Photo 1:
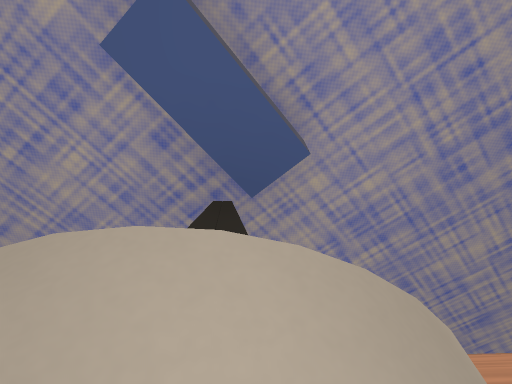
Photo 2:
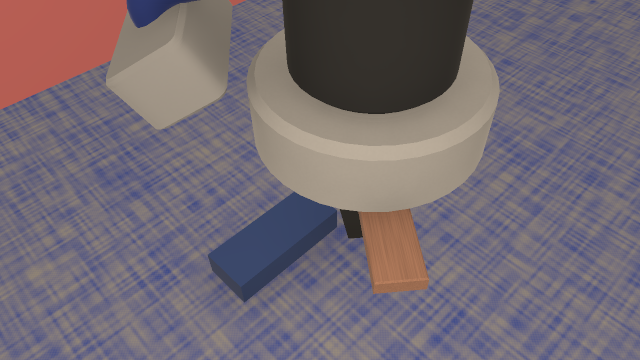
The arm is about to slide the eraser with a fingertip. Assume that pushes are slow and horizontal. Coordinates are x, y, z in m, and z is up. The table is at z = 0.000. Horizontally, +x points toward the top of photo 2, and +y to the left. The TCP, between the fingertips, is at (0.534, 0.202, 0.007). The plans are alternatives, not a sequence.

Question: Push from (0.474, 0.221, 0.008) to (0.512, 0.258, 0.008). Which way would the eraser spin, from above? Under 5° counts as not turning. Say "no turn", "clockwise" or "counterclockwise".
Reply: clockwise

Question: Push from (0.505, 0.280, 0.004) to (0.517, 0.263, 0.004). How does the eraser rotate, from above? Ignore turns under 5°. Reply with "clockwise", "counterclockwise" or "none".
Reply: none

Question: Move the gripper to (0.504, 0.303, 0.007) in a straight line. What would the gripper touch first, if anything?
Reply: The eraser
